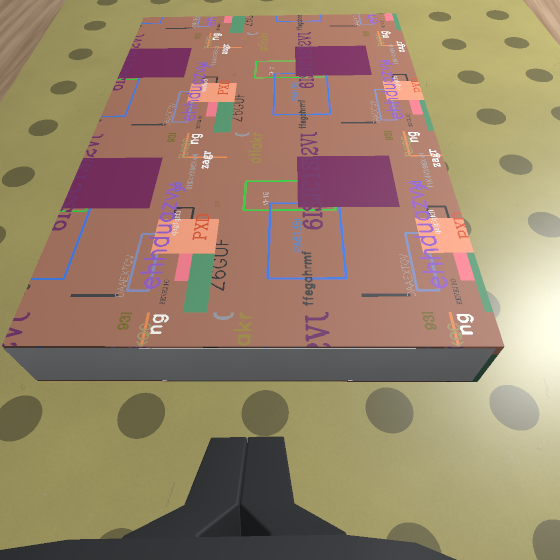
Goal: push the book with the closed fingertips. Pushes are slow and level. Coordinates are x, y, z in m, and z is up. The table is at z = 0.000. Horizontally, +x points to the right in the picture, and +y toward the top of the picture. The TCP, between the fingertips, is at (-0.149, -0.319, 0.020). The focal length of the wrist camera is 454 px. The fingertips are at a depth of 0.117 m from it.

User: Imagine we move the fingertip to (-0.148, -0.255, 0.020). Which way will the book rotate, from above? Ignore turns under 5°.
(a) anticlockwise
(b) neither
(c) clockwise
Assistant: b

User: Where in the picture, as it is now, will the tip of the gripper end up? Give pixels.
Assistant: (257, 267)

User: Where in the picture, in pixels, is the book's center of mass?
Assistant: (264, 148)

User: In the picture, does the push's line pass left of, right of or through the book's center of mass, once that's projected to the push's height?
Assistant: Through it
